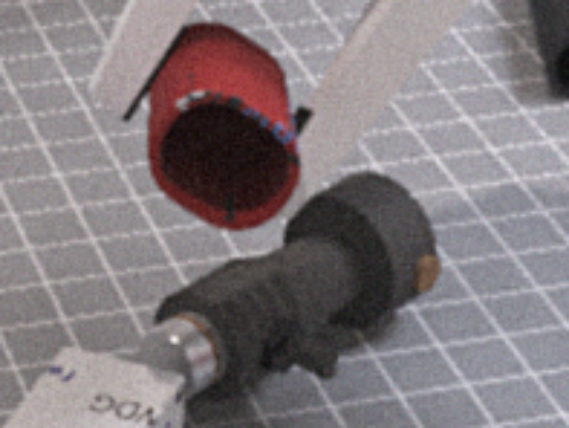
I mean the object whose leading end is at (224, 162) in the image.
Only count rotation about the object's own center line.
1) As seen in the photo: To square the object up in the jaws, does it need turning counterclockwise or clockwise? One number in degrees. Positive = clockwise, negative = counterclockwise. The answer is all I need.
0
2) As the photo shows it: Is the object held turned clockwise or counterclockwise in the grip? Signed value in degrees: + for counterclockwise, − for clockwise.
0
